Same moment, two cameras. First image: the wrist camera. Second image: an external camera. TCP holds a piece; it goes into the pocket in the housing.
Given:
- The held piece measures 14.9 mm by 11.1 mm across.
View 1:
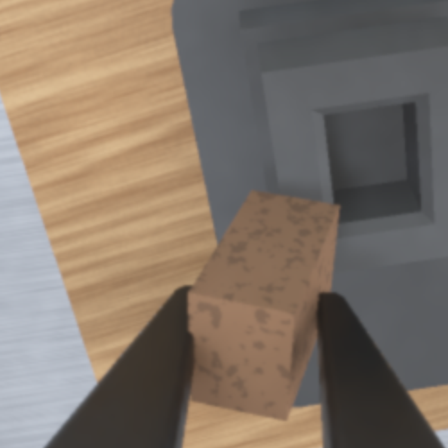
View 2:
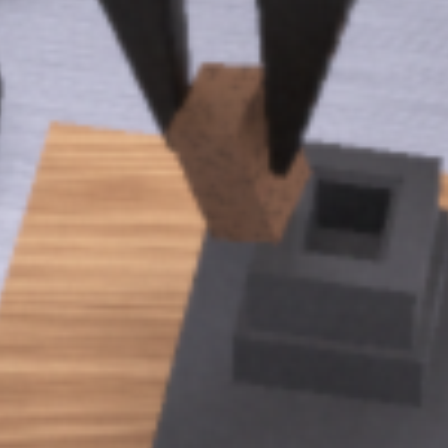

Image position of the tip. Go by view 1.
(292, 248)
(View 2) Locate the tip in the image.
(261, 206)
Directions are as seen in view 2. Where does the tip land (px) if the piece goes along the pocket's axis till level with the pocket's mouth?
(261, 233)
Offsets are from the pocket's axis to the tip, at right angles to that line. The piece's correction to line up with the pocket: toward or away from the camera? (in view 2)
Away
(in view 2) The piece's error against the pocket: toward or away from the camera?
Toward
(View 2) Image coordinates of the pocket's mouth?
(347, 213)
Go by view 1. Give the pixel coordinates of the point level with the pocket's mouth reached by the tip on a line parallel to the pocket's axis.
(288, 227)
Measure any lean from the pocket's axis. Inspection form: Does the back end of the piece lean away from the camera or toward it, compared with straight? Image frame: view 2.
The back end leans 2° away from the camera.
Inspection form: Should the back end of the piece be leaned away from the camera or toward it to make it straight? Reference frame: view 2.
The back end should be leaned 2° toward the camera.
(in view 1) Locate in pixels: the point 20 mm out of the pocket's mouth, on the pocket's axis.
(404, 244)
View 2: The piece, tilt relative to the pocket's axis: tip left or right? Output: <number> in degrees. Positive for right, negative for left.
18
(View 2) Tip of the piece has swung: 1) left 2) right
2
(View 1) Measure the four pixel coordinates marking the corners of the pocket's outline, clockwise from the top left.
(324, 119), (418, 105), (423, 216), (337, 229)
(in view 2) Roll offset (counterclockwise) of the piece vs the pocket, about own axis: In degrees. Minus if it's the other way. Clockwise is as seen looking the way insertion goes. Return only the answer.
-11
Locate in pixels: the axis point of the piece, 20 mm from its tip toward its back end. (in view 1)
(247, 344)
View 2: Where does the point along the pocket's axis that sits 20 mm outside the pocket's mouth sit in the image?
(351, 121)
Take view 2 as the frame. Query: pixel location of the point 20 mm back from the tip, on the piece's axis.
(222, 112)
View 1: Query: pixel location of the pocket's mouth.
(376, 169)
